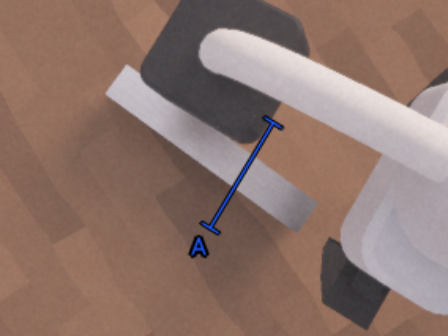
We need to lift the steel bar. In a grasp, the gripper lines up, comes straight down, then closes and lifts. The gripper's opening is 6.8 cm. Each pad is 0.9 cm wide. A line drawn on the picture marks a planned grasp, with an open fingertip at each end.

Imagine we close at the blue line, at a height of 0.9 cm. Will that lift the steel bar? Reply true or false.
true
